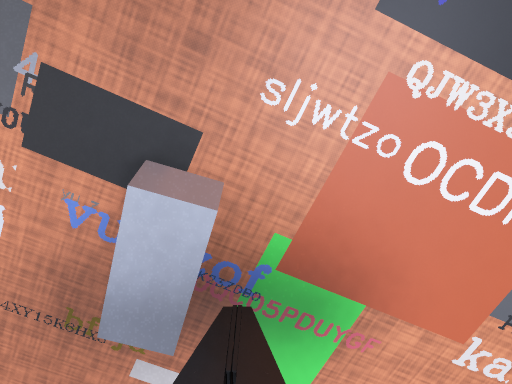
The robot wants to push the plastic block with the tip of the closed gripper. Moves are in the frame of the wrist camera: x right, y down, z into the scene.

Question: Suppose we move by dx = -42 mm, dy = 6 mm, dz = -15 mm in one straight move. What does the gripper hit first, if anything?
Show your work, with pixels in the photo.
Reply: Path of the gripper's tip: (237, 314) to (105, 347)
Height above the table: 9 mm to 26 mm
After 12 mm, a finger hits the plastic block at (181, 325).
Answer: The plastic block

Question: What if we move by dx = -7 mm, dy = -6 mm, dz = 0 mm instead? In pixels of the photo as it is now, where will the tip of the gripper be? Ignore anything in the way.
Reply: (217, 296)
